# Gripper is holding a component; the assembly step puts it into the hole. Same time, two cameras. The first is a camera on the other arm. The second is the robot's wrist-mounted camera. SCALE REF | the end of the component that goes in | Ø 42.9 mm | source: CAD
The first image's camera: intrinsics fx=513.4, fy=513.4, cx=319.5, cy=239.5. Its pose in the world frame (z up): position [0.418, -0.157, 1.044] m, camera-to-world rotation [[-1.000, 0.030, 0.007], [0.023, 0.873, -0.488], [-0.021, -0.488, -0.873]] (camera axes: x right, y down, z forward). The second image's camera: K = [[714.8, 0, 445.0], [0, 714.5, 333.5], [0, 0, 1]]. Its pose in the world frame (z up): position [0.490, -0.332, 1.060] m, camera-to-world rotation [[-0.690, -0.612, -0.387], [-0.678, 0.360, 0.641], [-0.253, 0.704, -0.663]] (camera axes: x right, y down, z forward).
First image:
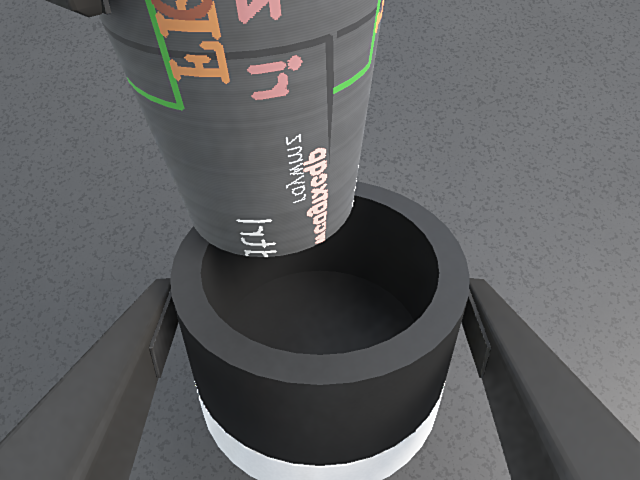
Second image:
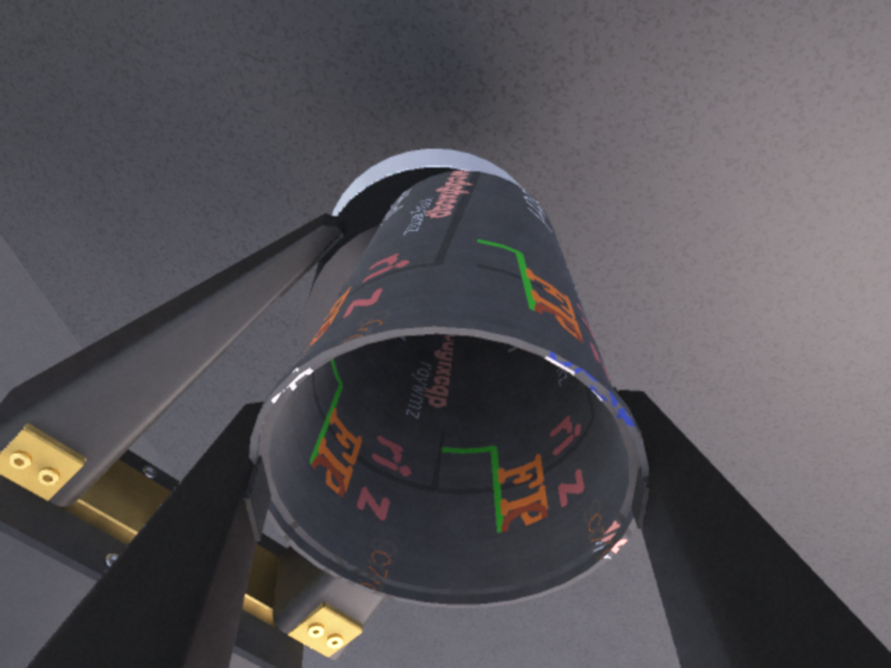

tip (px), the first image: (271, 197)
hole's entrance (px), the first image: (320, 258)
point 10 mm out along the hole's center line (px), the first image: (320, 225)
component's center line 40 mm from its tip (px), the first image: (251, 50)
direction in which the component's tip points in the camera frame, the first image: [0.04, 0.70, 0.71]
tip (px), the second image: (466, 255)
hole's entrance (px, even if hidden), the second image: (436, 334)
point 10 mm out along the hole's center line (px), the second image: (437, 356)
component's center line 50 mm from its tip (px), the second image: (454, 388)
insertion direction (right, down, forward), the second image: [-0.02, -0.55, 0.84]
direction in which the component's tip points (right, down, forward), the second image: [0.07, -0.57, 0.82]
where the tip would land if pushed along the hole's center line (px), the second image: (466, 251)
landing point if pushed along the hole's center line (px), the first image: (272, 203)
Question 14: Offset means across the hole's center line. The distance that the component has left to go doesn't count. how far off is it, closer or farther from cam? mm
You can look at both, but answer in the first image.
farther, 22 mm
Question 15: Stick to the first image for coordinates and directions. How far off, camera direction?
22 mm too far from the camera.
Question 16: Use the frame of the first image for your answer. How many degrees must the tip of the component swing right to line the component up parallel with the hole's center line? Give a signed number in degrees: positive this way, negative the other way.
-2
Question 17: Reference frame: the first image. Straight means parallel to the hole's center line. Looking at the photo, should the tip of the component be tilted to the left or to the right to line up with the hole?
To the left.
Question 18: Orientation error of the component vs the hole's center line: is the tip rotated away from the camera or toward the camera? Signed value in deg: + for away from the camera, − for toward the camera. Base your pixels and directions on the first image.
5
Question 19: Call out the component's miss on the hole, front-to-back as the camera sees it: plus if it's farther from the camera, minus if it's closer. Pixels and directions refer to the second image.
-24 mm
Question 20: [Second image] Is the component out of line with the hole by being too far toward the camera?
Yes
